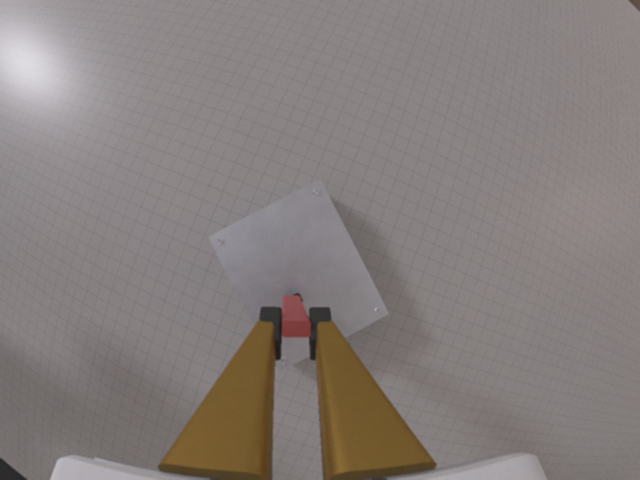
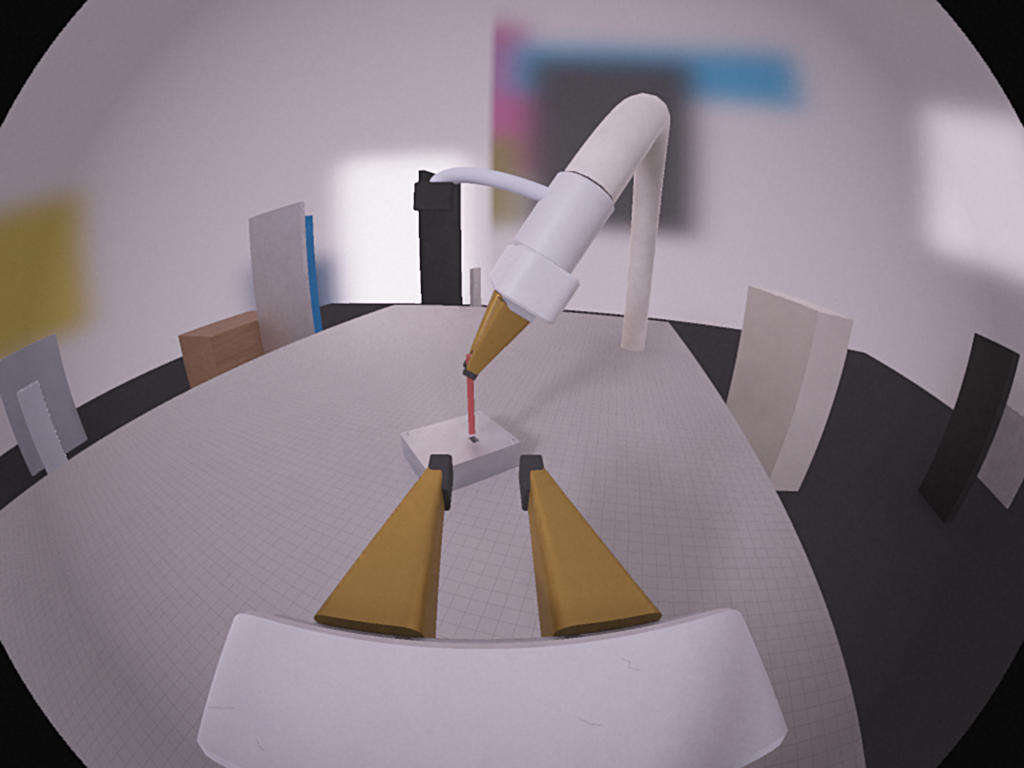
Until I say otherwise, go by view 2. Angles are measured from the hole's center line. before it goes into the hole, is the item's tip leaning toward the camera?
yes
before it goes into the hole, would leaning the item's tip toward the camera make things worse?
yes
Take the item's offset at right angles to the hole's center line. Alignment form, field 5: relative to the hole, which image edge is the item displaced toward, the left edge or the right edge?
Left edge
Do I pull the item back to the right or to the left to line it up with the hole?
right
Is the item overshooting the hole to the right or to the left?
left
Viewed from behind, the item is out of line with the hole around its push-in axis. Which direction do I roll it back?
Counterclockwise
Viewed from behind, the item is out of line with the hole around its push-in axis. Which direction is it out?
Clockwise
